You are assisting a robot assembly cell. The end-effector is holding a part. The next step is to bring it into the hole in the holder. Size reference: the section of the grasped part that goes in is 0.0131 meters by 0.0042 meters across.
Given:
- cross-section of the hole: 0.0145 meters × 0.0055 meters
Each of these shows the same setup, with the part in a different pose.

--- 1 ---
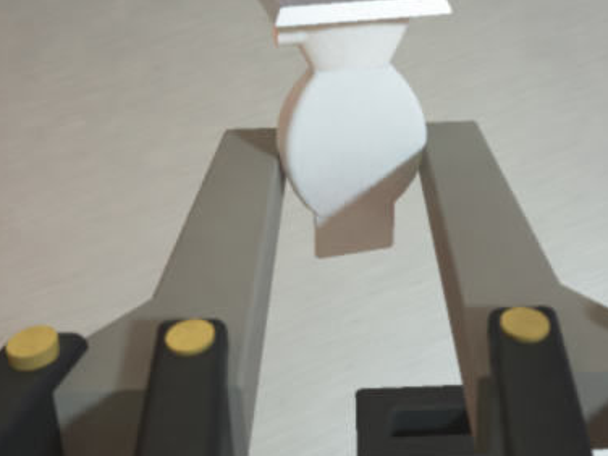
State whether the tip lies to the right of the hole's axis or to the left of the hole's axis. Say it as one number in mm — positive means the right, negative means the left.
-12.5
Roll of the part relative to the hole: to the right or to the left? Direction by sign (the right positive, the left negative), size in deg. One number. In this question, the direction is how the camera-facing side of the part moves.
+14
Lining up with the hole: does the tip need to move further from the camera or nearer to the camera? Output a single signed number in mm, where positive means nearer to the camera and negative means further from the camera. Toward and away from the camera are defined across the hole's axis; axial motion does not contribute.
+7.3
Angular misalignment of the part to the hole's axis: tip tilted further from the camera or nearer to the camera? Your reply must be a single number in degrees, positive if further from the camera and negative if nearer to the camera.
-1
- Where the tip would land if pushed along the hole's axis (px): [357, 386]
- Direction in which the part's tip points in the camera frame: [0.01, 0.96, 0.29]
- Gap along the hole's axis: 27.9 mm

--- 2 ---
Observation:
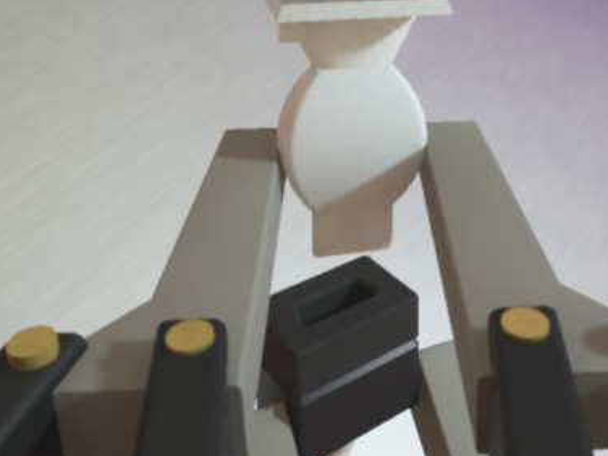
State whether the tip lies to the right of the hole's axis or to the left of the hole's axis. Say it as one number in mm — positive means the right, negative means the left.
+3.1
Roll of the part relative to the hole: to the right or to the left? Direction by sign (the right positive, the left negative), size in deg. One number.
-21
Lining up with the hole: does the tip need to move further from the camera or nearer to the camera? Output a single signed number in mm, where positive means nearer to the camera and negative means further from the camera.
-1.6
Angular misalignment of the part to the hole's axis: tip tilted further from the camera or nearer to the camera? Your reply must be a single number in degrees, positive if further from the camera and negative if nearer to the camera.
-2
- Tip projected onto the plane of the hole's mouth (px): [352, 304]
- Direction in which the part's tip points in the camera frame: [-0.01, 0.96, 0.28]
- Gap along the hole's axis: 10.9 mm

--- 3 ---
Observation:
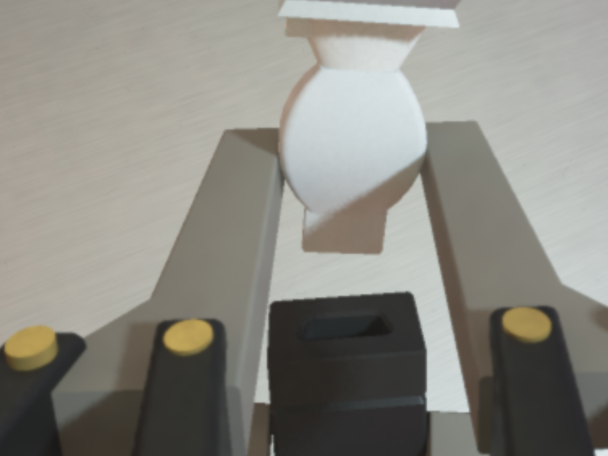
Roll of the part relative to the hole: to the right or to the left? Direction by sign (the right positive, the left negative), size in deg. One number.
0
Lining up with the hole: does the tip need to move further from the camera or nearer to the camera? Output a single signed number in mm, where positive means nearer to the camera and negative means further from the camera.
+3.1
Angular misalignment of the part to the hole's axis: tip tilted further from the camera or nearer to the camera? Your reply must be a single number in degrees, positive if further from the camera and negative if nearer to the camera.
0
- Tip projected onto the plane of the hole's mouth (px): [343, 312]
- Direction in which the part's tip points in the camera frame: [-0.09, 0.95, 0.29]
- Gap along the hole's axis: 12.6 mm

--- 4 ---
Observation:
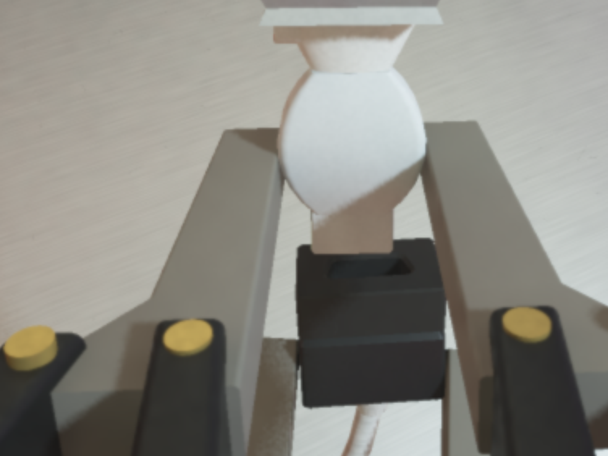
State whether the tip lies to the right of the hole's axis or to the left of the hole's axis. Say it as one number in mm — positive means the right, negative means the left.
-2.5
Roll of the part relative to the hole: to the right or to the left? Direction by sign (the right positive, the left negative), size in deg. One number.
-2
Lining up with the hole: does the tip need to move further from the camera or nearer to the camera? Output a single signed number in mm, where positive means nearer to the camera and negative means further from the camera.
-5.7
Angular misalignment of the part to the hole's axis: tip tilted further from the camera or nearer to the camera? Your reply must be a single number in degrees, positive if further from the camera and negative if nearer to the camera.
+1
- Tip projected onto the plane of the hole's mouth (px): [353, 285]
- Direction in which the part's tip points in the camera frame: [0.00, 0.95, 0.32]
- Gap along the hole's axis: 7.4 mm

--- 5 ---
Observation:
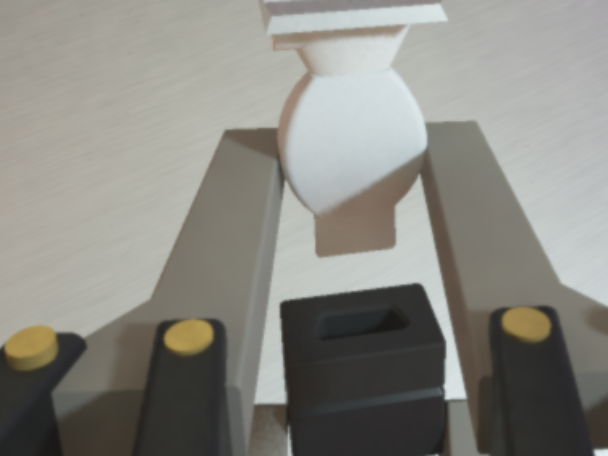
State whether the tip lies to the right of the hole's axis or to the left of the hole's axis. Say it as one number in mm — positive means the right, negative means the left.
-0.5
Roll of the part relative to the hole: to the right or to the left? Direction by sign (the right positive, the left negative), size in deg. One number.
0
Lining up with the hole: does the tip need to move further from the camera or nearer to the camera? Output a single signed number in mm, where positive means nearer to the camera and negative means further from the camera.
+5.1
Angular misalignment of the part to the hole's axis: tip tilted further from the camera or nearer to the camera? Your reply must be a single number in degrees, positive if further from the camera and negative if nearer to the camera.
0
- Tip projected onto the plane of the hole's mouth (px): [355, 300]
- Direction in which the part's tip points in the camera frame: [0.02, 0.94, 0.34]
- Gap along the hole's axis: 10.6 mm

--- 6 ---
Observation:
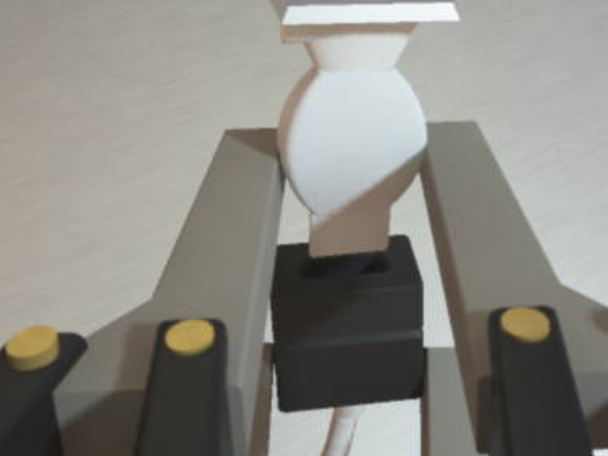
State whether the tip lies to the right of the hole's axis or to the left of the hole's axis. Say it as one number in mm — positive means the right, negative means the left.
+0.7
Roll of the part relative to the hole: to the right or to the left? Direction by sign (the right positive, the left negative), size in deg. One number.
+8
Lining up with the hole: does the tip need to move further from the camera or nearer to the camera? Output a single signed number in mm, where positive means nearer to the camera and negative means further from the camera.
-3.5
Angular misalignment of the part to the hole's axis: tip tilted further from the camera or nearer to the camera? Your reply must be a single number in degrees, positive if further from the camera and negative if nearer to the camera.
0
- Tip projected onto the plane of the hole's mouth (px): [347, 276]
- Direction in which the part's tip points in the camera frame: [-0.05, 0.95, 0.30]
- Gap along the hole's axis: 5.5 mm

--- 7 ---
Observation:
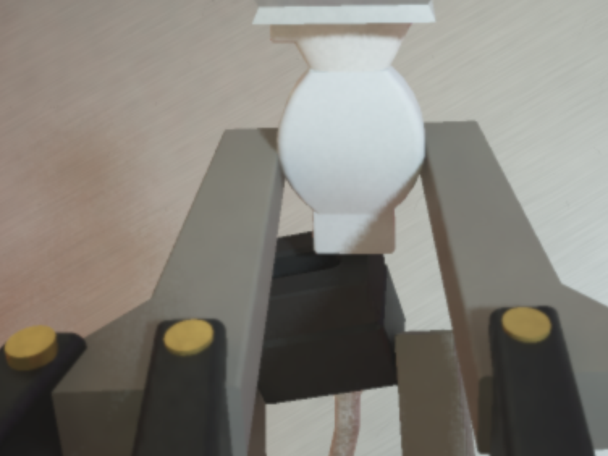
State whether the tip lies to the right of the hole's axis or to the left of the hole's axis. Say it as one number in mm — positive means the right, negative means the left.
+9.5
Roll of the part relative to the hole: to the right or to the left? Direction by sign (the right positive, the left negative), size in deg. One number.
+3
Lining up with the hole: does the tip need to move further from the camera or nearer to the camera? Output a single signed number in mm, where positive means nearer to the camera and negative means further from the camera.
-4.6
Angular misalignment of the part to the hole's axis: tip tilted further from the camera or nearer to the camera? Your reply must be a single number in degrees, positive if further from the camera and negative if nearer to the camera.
-1
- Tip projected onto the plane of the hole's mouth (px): [357, 254]
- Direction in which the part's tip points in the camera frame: [0.03, 0.95, 0.31]
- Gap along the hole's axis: 1.6 mm

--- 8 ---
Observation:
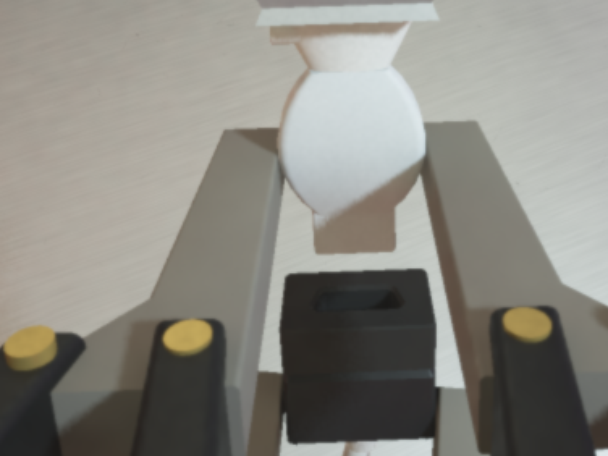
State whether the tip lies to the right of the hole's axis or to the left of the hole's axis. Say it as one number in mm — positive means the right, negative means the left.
0.0
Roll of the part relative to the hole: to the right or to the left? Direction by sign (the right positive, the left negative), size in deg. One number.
0
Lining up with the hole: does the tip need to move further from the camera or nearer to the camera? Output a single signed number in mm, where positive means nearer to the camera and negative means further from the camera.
0.0
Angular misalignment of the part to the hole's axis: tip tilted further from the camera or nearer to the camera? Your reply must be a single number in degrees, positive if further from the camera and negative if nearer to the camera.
0
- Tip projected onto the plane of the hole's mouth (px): [356, 297]
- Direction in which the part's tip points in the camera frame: [0.03, 0.95, 0.31]
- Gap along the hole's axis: 9.7 mm
